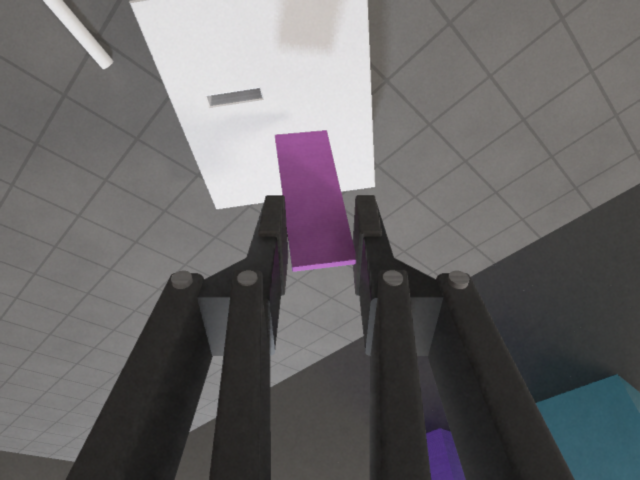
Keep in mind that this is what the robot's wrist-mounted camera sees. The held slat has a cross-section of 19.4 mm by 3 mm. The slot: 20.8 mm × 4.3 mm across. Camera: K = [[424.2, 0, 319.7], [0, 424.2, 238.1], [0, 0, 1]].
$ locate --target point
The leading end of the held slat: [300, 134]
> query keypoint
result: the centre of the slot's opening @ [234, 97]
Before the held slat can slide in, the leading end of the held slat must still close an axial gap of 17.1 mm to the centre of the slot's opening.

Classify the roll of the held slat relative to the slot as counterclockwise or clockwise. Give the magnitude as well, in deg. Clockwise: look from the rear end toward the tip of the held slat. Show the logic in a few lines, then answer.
Across its tip, its midline runs from [274, 137] to [326, 132]
Matched to the slot, that would run from [275, 139] to [326, 129]
So it's rolled about 7° clockwise
=> 7° clockwise
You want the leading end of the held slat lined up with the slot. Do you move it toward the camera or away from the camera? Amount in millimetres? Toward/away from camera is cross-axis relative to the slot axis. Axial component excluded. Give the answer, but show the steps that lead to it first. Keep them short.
Tip at [300, 134], slot at [234, 97]
Gap along the axis ≈ 17.1 mm
Pushed straight in, it lands at [299, 110]
Its miss has a component of 8.1 px away from the camera
Scale that way ≈ 2.35 px/mm
Offset = 8.1 / 2.35 = 3.4 mm
=> 3.4 mm toward
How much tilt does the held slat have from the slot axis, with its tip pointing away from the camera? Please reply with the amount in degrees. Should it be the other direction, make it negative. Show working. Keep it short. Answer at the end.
If it were straight, the held slat would be seen about 33° from end-on
It's seen about 43° from end-on
Its rear end leans 43 - 33 = 10° away from the camera, so its tip points toward the camera
=> -10
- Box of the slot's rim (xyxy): [206, 88, 262, 106]
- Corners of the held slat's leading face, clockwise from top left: [274, 134], [327, 129], [326, 135], [274, 140]
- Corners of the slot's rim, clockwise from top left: [206, 96], [259, 88], [262, 98], [209, 106]
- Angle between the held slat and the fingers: 20°
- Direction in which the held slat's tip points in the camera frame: [-0.15, -0.83, 0.54]
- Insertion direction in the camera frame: [-0.07, -0.73, 0.68]
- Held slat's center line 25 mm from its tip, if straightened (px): [303, 177]
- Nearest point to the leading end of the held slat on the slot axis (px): [231, 121]
